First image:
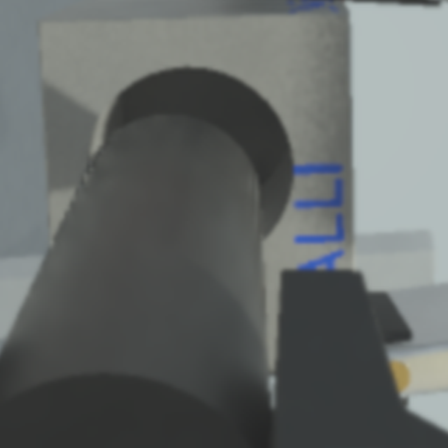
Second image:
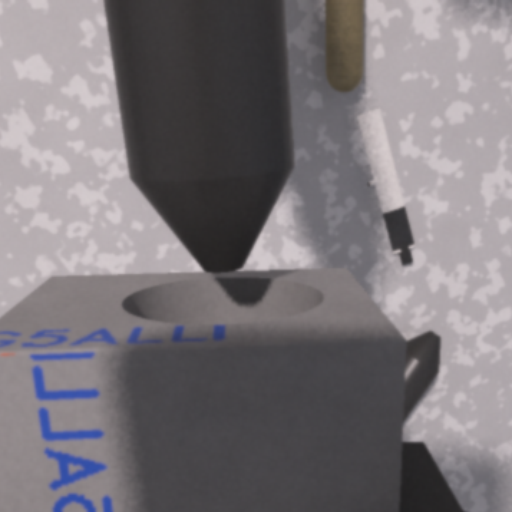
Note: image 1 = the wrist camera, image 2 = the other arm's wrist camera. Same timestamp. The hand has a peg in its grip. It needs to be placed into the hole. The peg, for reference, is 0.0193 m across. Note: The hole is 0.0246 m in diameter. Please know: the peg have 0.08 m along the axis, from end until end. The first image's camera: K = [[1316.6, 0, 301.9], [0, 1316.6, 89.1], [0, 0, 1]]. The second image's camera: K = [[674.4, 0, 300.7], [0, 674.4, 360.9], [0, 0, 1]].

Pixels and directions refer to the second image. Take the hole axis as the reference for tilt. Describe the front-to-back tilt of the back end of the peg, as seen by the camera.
Leaning toward the camera

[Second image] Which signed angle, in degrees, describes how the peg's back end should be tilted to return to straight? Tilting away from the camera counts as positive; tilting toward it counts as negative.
+2°

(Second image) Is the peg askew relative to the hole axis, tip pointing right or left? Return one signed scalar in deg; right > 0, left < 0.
3

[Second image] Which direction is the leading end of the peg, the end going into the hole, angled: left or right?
right

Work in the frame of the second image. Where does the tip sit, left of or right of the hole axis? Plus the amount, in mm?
right, 0.1 mm

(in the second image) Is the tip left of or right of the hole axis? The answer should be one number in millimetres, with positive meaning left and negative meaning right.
-0.1

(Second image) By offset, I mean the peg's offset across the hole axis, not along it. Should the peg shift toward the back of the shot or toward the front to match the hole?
Toward the front

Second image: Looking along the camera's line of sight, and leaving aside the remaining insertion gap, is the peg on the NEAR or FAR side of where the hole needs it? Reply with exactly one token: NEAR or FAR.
FAR
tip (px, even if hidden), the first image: (175, 175)
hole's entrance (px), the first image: (190, 169)
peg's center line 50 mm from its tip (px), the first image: (144, 336)
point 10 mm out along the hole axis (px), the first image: (183, 187)
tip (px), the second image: (223, 268)
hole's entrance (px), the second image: (224, 297)
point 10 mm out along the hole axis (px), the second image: (220, 215)
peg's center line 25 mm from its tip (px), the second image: (200, 45)
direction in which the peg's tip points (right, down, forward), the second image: [0.06, 0.93, 0.35]
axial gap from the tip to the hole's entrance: 3.4 mm
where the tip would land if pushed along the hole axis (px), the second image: (224, 295)
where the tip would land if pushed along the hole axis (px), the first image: (177, 169)
